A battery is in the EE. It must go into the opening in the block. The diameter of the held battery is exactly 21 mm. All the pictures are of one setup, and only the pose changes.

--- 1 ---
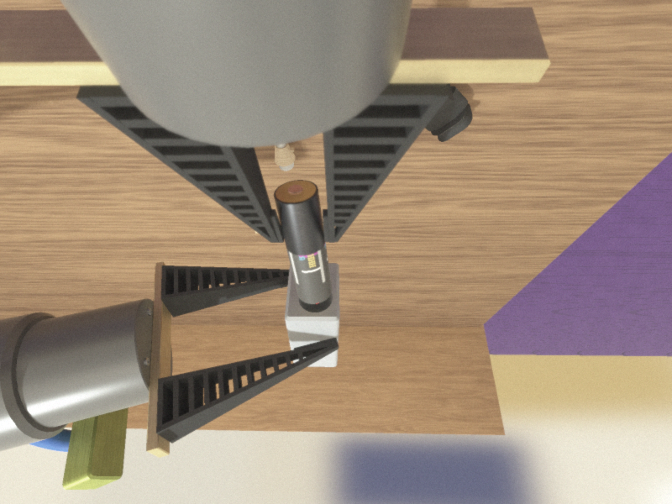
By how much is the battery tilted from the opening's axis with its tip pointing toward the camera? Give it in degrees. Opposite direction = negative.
8.7

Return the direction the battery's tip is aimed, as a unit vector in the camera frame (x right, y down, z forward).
[0.09, 0.74, 0.67]

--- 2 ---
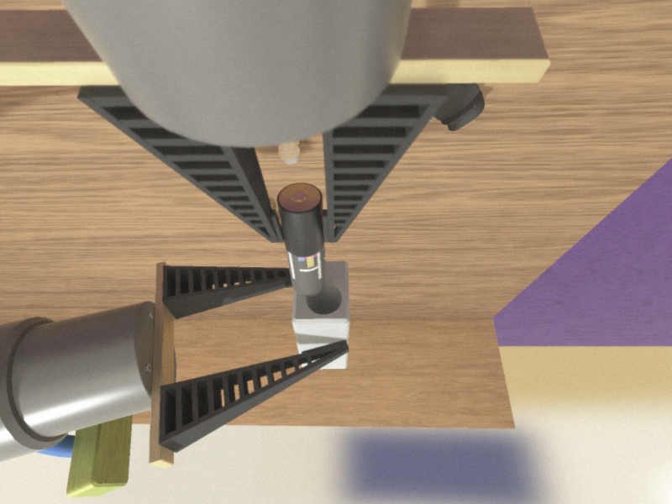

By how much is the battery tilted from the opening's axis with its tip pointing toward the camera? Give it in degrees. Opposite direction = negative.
0.0

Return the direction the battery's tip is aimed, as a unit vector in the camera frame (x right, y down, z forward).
[0.00, 0.62, 0.78]

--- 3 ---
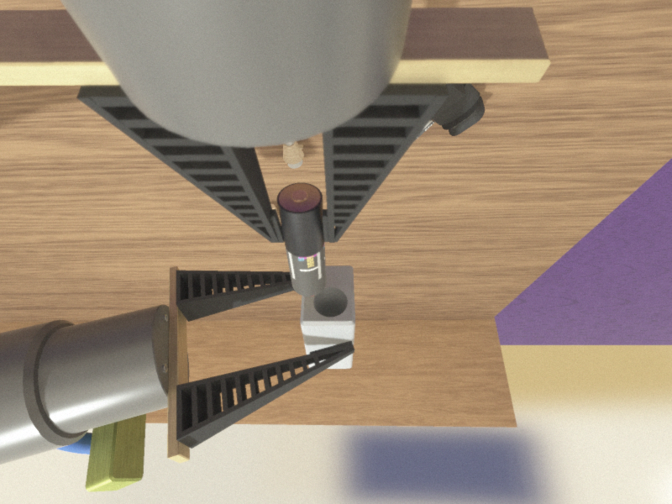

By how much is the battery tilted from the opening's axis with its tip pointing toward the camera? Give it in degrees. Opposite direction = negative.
0.1

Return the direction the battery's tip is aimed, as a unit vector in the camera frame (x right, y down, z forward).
[0.00, 0.62, 0.78]

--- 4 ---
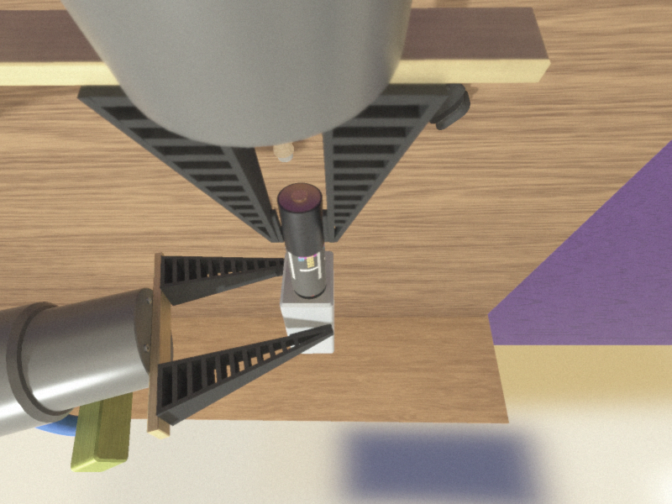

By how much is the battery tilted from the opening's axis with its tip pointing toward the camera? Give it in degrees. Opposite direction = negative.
0.0

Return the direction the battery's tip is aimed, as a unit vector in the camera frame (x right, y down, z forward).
[0.00, 0.62, 0.78]

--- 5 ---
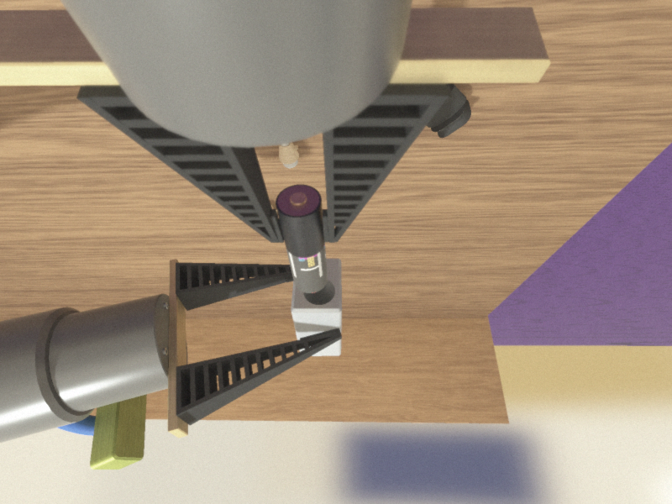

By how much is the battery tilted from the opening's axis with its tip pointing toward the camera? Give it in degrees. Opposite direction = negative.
-3.6

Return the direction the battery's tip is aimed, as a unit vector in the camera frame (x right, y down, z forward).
[0.02, 0.57, 0.82]

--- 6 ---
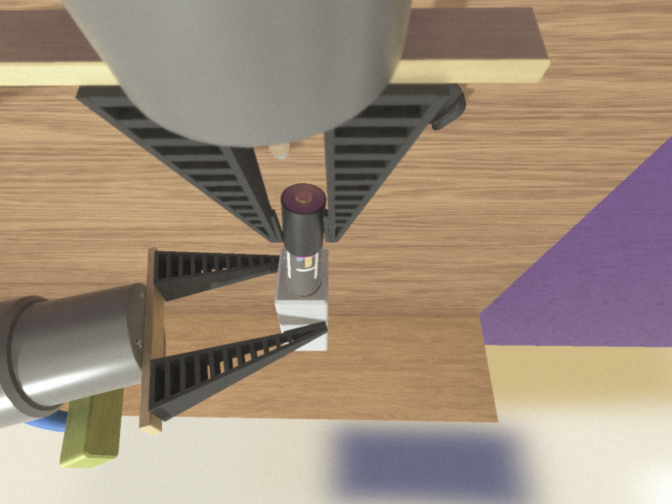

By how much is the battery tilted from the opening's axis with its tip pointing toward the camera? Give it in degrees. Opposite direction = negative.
-1.0

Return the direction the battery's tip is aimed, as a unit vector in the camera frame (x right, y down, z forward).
[-0.08, 0.61, 0.79]

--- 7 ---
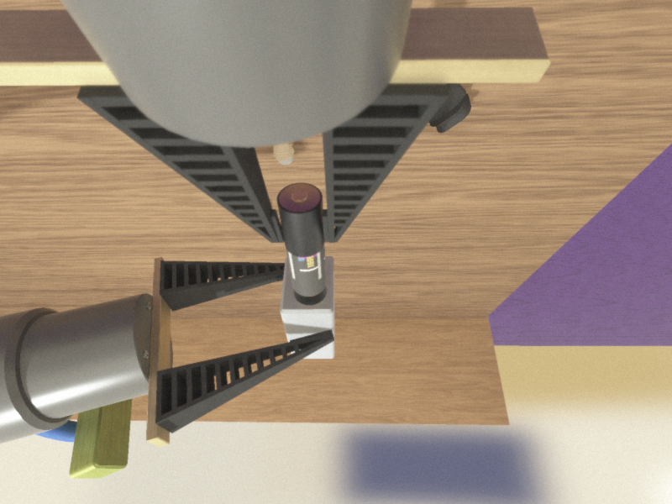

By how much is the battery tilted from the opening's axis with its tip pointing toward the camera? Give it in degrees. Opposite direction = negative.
0.0

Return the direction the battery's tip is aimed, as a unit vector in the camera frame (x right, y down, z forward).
[0.00, 0.62, 0.78]

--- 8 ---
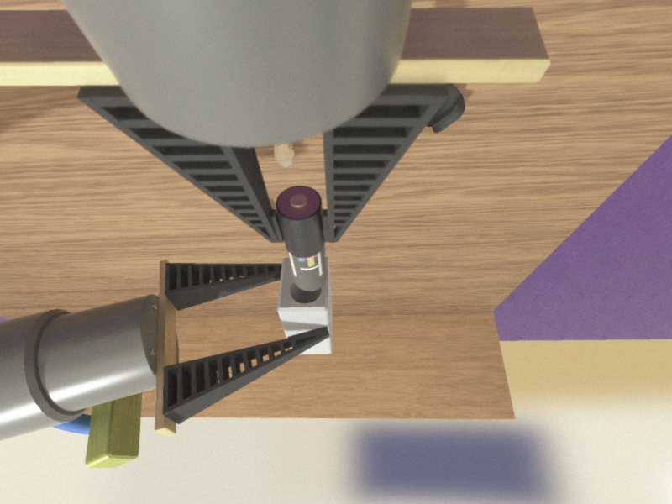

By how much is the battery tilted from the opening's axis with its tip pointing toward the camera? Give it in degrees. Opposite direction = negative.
-5.6

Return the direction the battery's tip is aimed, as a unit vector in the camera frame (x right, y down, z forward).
[0.01, 0.54, 0.84]
